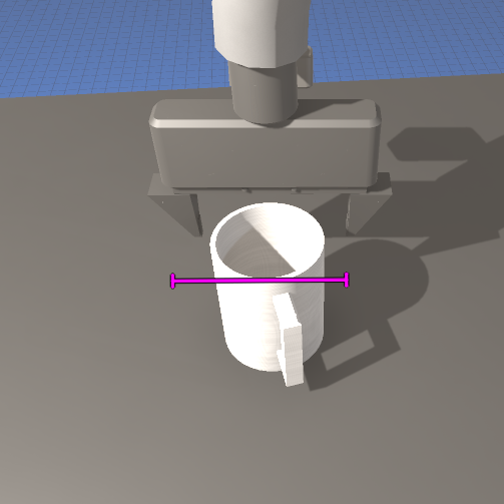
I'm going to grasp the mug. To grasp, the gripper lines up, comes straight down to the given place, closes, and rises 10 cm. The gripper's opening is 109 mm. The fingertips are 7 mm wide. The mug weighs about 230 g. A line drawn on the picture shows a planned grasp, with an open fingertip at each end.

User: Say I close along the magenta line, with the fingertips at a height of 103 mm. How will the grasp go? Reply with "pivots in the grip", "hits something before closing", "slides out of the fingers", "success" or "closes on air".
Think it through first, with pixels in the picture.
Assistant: Open fingertips: (172, 280) and (346, 279)
Way in: clear.
Between the pads: nothing. They close 5 mm short of it.
Answer: closes on air
